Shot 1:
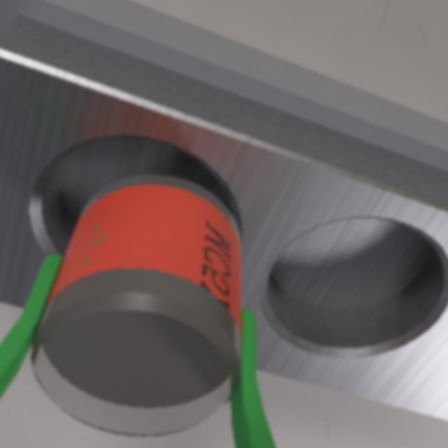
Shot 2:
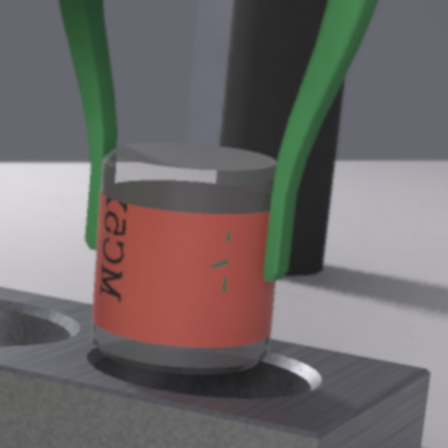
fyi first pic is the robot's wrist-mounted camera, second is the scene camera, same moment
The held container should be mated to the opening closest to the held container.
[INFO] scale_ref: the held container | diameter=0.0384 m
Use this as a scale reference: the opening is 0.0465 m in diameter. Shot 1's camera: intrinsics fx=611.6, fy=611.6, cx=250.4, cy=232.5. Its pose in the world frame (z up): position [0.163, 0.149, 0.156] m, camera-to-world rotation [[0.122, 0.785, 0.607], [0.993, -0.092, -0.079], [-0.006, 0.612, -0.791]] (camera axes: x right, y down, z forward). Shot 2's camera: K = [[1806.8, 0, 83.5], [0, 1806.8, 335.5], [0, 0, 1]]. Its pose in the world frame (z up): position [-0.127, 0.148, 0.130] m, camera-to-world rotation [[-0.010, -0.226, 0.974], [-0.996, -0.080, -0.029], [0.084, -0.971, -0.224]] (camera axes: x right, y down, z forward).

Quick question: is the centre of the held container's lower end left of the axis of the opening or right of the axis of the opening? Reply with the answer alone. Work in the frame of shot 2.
Left
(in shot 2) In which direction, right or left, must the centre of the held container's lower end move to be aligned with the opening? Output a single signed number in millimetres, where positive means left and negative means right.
-5.6
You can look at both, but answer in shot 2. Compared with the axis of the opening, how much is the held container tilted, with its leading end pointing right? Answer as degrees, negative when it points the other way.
+1
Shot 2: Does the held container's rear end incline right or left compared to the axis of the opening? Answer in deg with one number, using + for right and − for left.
-1
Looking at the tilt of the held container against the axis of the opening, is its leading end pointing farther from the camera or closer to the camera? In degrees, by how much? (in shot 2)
Farther, 2°
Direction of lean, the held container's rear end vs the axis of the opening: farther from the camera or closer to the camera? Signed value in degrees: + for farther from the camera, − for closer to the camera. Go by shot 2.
-2
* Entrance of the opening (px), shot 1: (137, 228)
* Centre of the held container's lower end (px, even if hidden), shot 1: (160, 239)
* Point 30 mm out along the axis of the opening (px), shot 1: (114, 318)
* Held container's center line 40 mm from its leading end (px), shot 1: (137, 368)
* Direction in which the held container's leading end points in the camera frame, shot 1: [-0.01, -0.59, 0.81]
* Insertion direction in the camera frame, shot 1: [0.01, -0.61, 0.79]
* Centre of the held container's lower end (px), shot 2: (179, 352)
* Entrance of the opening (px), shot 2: (203, 366)
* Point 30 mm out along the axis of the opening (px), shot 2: (217, 229)
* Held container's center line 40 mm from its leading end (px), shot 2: (193, 168)
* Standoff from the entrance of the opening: 2.2 mm
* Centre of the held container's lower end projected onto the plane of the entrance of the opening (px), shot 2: (178, 362)
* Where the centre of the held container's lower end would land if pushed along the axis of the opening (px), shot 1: (161, 234)
